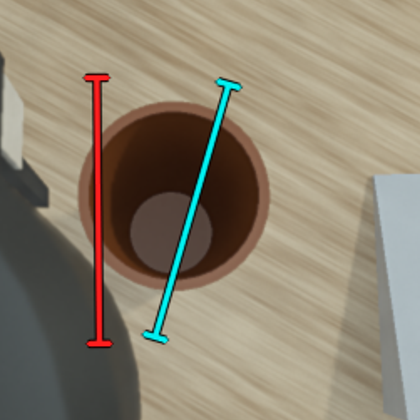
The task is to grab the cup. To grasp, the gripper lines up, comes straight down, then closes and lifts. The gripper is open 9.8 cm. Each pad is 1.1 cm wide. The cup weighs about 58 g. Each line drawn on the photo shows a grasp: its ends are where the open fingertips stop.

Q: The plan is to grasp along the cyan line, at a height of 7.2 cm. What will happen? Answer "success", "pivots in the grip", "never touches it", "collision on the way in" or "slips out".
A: success
